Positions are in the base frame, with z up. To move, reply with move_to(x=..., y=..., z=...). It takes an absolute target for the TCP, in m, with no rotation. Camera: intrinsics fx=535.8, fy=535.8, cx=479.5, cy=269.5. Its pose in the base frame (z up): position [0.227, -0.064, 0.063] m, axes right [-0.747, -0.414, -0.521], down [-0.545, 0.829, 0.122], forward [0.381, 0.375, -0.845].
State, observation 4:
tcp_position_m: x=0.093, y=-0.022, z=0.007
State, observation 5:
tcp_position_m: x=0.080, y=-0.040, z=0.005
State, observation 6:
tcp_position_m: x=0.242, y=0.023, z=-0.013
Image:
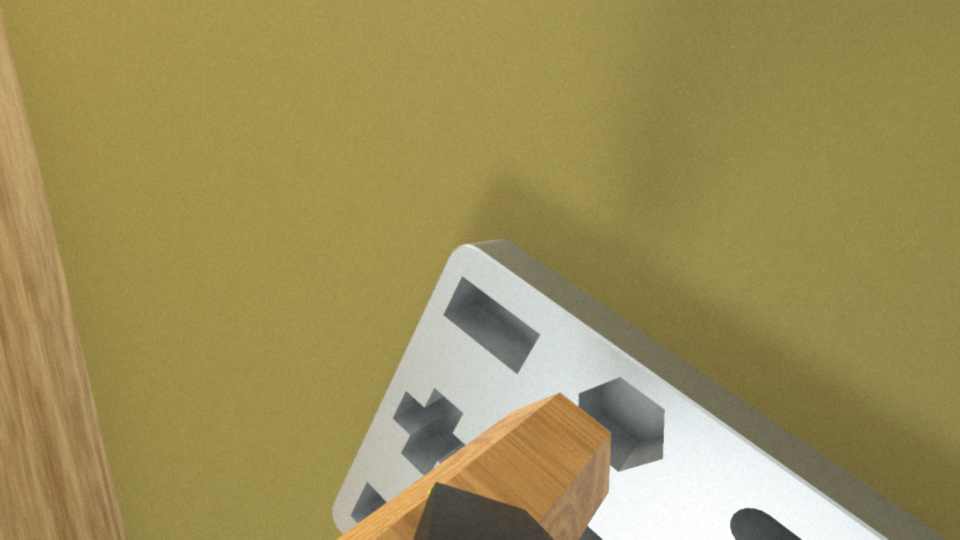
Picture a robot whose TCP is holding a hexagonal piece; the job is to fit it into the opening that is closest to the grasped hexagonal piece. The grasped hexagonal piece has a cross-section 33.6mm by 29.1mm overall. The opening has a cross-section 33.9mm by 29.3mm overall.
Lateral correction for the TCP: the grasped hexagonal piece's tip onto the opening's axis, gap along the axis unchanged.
move_to(x=0.234, y=0.026, z=-0.013)
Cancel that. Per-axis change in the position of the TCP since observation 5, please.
x=0.162, y=0.063, z=-0.018
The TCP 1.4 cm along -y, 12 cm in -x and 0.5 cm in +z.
move_to(x=0.122, y=0.009, z=-0.008)
